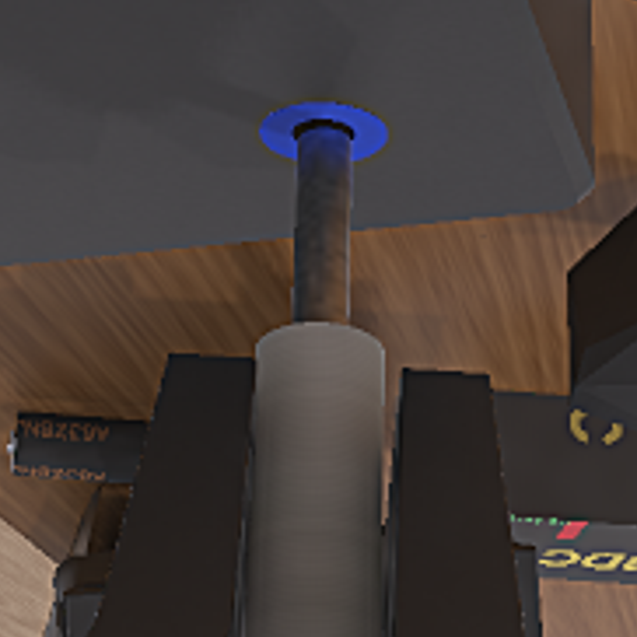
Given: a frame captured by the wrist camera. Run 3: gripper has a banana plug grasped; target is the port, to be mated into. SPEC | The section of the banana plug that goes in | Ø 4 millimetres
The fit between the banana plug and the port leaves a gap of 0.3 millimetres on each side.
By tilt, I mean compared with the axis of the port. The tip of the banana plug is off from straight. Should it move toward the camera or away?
toward
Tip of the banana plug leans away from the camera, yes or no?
Yes
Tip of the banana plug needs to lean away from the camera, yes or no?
No
